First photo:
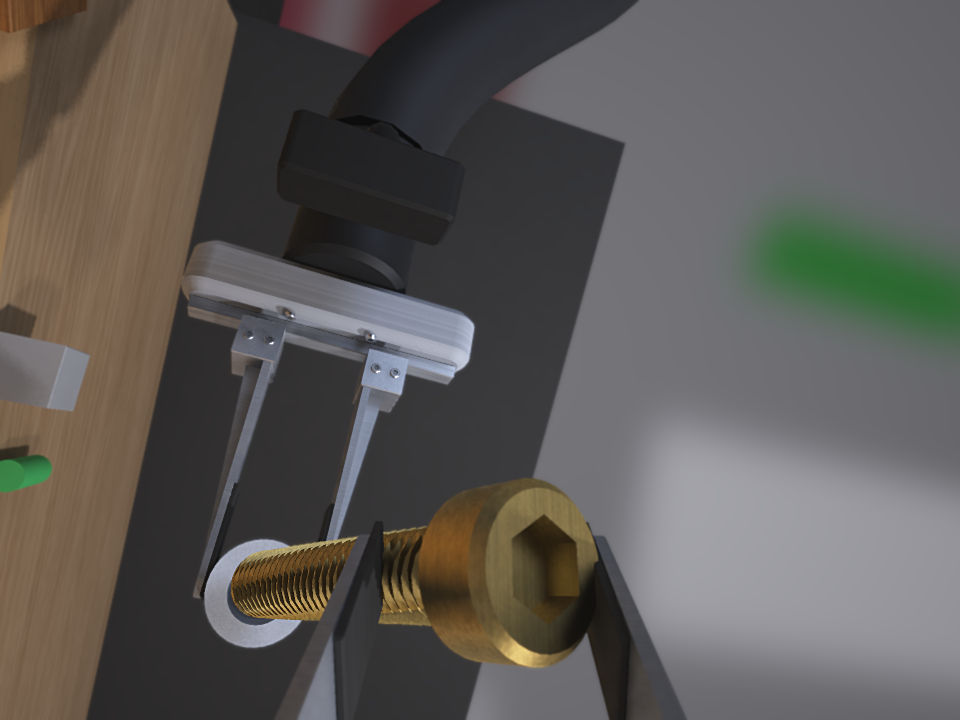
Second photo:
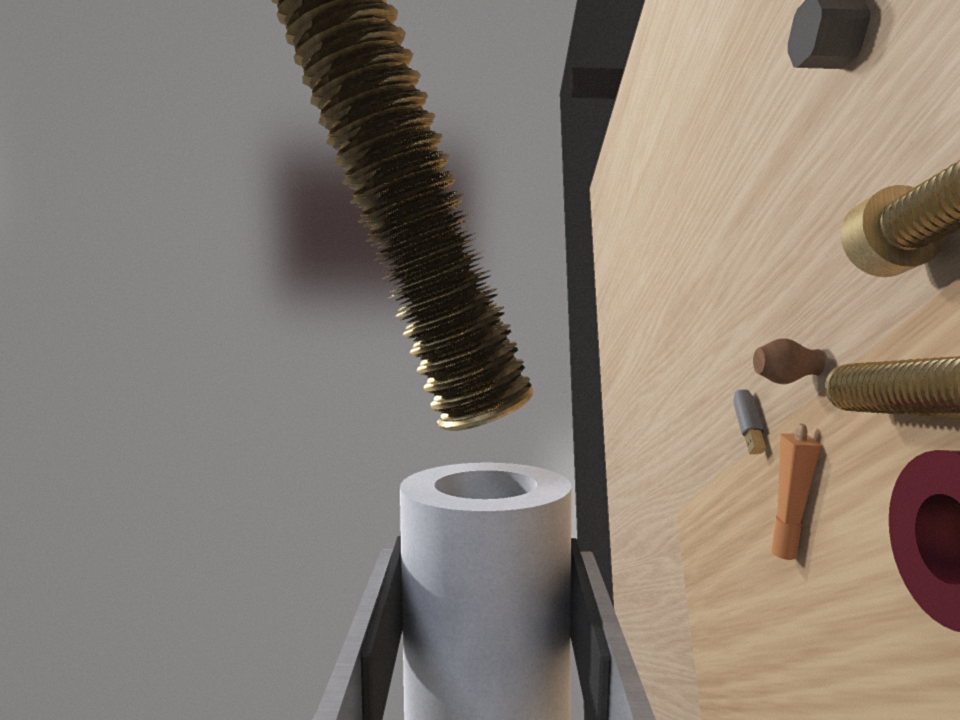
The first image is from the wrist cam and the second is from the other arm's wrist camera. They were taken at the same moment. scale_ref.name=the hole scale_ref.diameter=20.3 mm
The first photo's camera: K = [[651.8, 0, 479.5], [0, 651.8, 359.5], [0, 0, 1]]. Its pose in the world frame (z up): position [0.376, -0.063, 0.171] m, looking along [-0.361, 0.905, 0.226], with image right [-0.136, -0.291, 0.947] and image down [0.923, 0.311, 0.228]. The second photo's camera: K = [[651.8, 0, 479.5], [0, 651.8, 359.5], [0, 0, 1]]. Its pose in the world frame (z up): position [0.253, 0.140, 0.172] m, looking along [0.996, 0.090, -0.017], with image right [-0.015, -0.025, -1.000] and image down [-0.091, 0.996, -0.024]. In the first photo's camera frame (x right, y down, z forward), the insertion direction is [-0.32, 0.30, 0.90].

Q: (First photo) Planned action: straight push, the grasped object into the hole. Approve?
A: No. Tilt the grasped object's back end 20 deg to the left, pivoting on its tip. Move the grasped object 0.26 cm toward the bottom of the picture. Then push it straight in.
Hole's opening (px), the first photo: [259, 592]
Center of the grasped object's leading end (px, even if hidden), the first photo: [261, 584]
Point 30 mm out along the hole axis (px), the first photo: [261, 593]
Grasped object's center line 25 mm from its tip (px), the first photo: [295, 582]
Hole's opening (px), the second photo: [485, 483]
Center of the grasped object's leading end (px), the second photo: [487, 410]
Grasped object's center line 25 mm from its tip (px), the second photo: [440, 287]
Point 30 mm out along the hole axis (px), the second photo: [484, 331]
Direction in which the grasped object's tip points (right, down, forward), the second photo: [0.35, 0.92, 0.16]
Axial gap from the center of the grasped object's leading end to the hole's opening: 1.50 cm
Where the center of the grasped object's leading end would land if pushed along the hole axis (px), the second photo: [487, 487]
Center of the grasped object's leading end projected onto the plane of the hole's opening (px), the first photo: [260, 583]
